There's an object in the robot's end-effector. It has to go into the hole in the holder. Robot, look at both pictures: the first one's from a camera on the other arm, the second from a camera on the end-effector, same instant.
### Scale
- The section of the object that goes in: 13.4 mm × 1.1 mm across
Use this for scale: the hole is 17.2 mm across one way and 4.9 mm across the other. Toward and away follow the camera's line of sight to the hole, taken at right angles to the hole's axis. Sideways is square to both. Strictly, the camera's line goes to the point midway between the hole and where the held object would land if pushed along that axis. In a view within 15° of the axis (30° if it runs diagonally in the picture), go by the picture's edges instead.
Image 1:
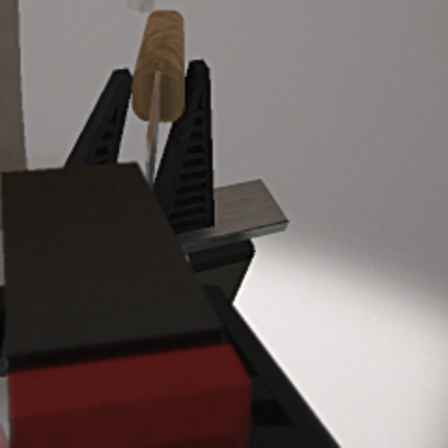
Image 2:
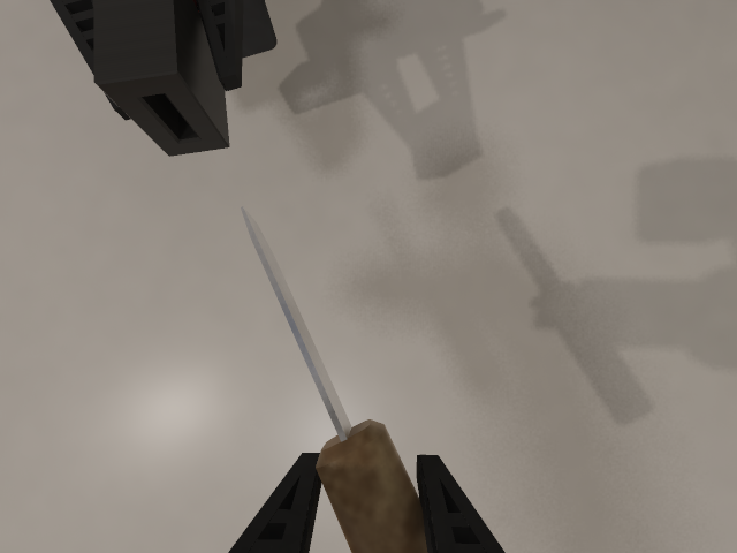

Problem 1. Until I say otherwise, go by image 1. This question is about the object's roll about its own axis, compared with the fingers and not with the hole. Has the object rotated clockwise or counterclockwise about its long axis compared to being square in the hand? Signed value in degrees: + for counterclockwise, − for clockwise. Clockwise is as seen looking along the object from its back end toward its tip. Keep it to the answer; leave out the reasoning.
1

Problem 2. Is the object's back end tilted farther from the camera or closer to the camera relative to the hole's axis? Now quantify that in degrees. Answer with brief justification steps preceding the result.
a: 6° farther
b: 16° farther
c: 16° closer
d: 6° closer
Tip at (147,186)
50 mm back along its center line: (157,94)
If it were straight, that would be at (99,92)
The difference has a component of 19.3 px farther from the camera
At about 3.63 px/mm, that's 19.3 / 3.63 = 5.3 mm
Its back end leans asin(5.3 / 50) = 6° that way, so its tip points closer to the camera
Answer: a

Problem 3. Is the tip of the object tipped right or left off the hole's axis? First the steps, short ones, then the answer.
Tip at (147,186)
50 mm back along its center line: (157,94)
If it were straight, that would be at (99,92)
The difference has a component of 53.5 px right
At about 3.87 px/mm, that's 53.5 / 3.87 = 13.8 mm
Its back end leans asin(13.8 / 50) = 16° that way, so its tip points left
Answer: left

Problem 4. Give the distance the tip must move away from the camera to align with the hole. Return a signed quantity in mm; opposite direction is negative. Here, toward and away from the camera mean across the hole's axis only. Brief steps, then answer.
Image 1: tip at (147,186), hole at (70,271)
Image 2: tip at (249,215), hole at (172,121)
Let g be the gap along the axis, d the offset away from image 1's camera, and s the offset to the right in image 1
s ≈ 15.0 mm
In image 1 it looks 10.4 mm out along the axis: 0.58 g - 0.81 d + 0.12 s = 10.4
In image 2 it looks 17.2 mm out along the axis: 0.82 g - 0.56 d - 0.07 s = 17.2
Solving: g = 29.4 mm, d = 10.4 mm
Answer: -10.4

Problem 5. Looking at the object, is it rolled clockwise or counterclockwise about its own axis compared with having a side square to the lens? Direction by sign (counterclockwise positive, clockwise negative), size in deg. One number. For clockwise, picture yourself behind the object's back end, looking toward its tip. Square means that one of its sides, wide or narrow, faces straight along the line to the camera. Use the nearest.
-5

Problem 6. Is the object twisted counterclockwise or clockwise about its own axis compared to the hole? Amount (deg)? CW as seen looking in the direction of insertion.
0°
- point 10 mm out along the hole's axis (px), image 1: (62,228)
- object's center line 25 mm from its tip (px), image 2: (296,320)
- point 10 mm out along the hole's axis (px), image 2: (174,158)
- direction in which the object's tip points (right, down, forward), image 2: [-0.44, -0.87, 0.21]
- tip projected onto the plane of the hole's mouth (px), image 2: (237,96)
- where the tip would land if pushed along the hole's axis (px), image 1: (199,291)

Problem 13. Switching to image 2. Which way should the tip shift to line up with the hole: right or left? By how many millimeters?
14.5 mm left

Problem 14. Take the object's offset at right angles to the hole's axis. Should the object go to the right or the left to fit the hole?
It should go to the left.

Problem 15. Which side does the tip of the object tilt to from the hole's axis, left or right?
left

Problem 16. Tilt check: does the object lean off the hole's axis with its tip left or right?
left
